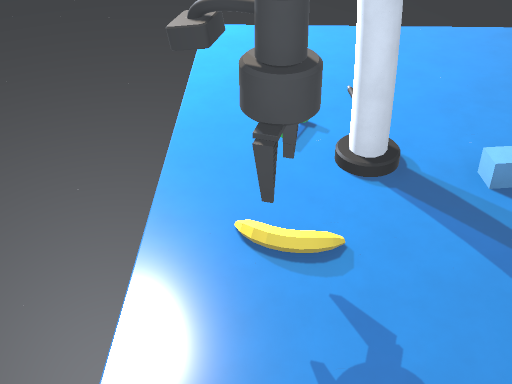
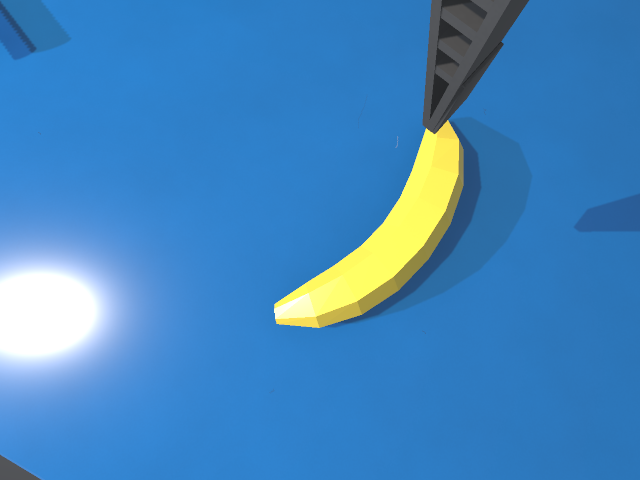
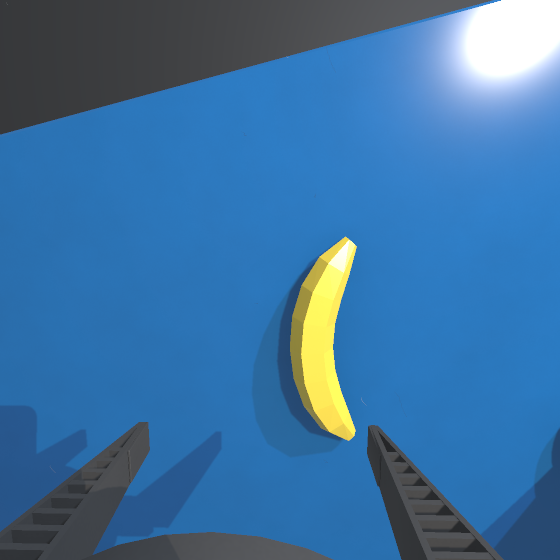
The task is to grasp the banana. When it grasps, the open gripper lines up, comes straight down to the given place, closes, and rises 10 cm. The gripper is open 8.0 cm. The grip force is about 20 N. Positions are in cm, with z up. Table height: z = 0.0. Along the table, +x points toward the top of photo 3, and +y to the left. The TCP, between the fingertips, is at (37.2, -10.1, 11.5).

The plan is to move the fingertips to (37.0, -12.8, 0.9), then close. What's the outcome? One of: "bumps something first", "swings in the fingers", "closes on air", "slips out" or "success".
success

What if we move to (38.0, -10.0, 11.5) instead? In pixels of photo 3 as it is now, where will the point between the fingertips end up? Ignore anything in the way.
(253, 417)

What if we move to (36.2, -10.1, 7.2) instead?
(264, 405)

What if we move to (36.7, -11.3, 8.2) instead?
(290, 407)

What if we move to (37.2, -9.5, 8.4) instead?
(247, 398)

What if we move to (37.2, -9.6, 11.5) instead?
(243, 439)

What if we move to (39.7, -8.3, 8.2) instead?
(220, 343)

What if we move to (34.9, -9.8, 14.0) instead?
(243, 550)
